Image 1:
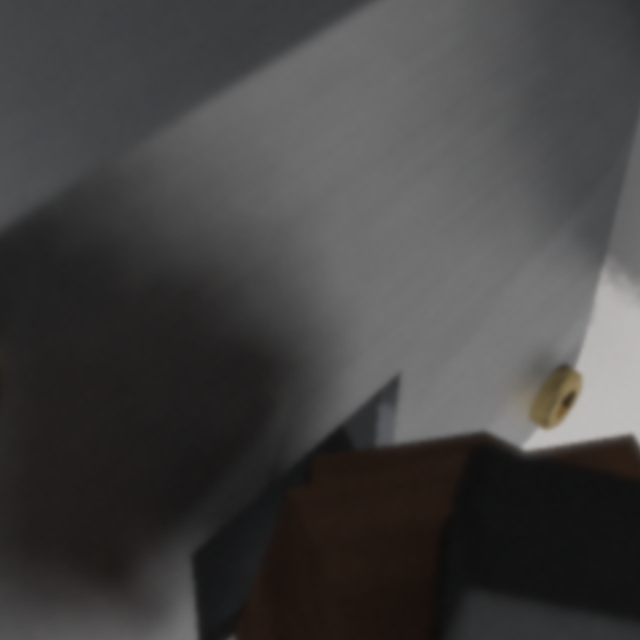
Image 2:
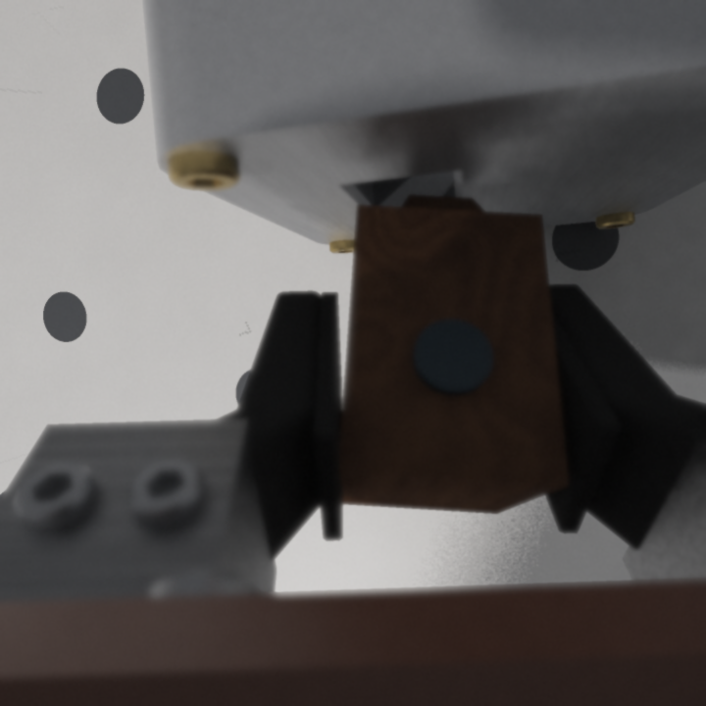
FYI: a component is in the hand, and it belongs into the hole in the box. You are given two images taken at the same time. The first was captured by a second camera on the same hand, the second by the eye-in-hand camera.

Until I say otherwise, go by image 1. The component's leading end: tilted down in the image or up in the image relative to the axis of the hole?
Up
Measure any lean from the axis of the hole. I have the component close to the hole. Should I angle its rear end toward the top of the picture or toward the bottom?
Top
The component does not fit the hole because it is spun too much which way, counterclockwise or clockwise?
clockwise
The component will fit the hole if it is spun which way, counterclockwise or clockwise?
counterclockwise
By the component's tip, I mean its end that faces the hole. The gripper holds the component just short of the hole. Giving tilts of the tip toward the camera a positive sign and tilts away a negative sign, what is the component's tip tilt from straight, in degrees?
-14°
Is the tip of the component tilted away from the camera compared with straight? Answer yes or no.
yes
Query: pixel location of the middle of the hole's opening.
[301, 518]
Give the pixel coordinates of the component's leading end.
[386, 481]
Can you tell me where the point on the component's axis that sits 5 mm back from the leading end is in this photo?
[412, 532]
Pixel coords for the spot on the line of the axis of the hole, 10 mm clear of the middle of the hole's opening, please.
[406, 590]
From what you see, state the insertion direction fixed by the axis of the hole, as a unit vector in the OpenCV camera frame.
[-0.82, -0.52, 0.22]
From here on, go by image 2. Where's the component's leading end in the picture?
[433, 227]
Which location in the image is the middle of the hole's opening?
[408, 196]
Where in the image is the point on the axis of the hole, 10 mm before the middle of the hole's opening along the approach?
[412, 267]
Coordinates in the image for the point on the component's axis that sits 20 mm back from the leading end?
[433, 348]
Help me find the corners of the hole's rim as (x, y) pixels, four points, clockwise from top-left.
[348, 185], [453, 173], [455, 205], [374, 214]
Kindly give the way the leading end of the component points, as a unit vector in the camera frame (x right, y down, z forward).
[0.06, -0.92, 0.39]
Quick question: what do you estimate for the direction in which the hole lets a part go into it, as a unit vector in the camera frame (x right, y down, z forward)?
[-0.07, -1.00, -0.07]
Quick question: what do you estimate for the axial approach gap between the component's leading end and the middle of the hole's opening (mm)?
3.8
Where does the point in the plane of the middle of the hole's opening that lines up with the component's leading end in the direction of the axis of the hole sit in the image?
[431, 201]
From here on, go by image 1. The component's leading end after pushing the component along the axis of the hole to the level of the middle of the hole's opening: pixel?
[346, 454]
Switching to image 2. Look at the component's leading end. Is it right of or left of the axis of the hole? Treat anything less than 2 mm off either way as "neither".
Right
